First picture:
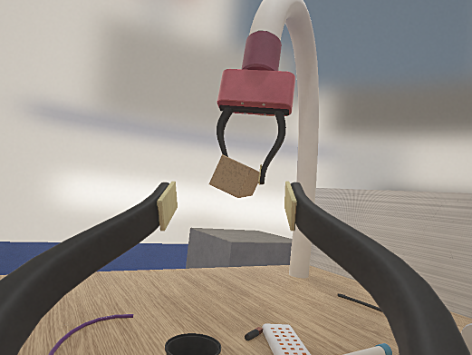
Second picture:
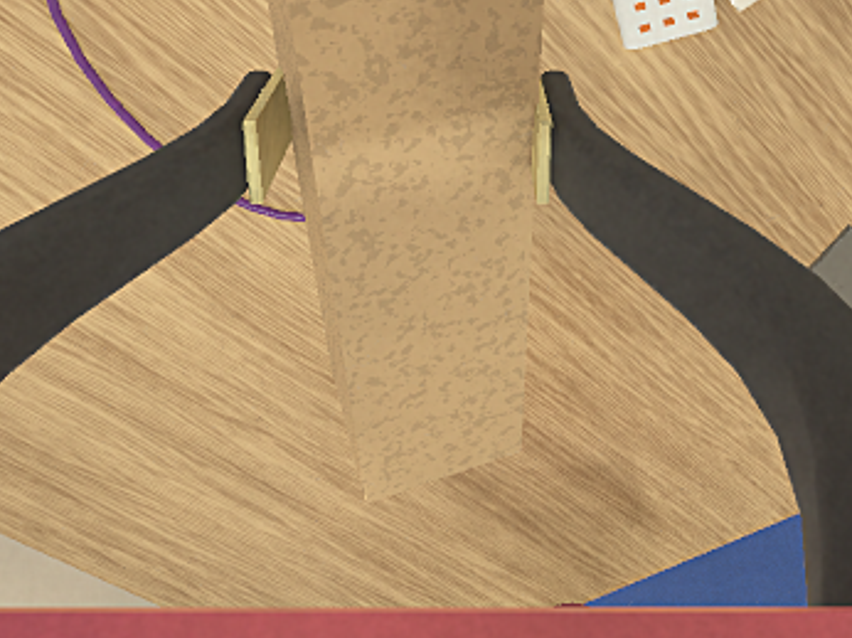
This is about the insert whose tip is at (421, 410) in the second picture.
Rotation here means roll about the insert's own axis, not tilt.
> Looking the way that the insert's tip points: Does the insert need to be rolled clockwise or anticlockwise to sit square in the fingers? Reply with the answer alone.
Clockwise
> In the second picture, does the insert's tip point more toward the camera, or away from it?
Away
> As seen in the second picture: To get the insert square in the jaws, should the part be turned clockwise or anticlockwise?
Clockwise
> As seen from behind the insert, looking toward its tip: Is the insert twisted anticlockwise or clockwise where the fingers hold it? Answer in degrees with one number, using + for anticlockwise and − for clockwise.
19
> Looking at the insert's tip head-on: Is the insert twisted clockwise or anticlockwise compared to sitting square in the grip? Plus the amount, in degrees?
19° clockwise
